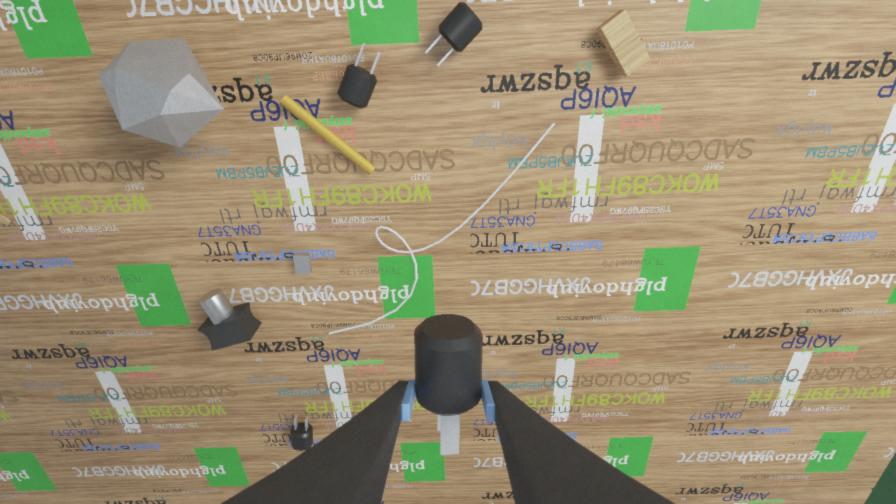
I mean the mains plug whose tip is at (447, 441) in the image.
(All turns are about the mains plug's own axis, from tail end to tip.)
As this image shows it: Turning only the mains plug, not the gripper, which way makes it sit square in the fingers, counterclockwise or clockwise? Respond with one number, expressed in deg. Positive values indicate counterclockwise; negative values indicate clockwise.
-6
